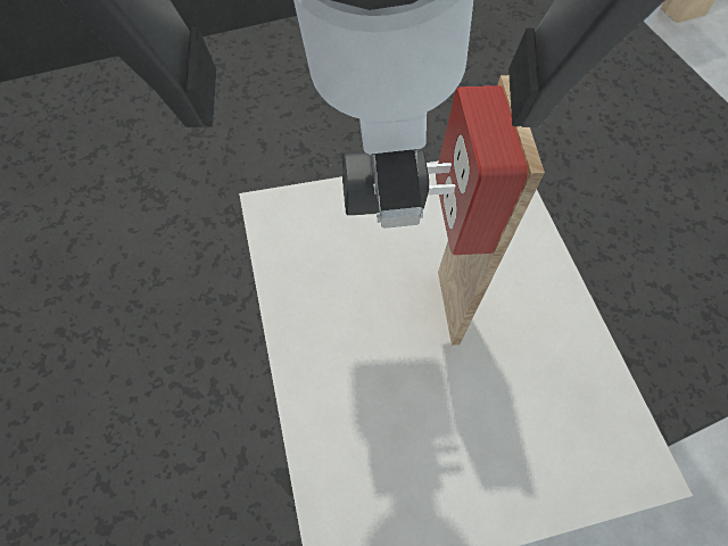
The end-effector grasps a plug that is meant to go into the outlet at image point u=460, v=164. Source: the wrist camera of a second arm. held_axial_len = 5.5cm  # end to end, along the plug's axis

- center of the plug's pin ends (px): (452, 178)
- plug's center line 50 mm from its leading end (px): (354, 184)
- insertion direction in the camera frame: [0.99, -0.06, 0.09]
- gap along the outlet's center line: 7.9 mm
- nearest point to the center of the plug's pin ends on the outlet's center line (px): (446, 165)
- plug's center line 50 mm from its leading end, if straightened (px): (354, 182)
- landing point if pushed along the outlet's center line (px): (467, 177)

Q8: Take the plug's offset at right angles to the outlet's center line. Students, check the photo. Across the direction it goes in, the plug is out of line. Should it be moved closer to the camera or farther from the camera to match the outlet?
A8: Farther

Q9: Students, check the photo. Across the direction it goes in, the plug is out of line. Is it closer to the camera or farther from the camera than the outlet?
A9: Closer

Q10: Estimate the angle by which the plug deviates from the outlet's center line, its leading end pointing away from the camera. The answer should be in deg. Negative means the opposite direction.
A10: 0

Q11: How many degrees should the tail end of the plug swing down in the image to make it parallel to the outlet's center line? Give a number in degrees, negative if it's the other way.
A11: -1

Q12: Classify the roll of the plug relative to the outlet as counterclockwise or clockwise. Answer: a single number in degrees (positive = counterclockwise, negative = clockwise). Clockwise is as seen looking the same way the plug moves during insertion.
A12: -6

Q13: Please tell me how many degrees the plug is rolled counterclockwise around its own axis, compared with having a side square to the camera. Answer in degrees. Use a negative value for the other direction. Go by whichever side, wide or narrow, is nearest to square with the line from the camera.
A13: 34

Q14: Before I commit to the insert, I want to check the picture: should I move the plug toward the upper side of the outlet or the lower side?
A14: Move it toward the upper side in the picture.
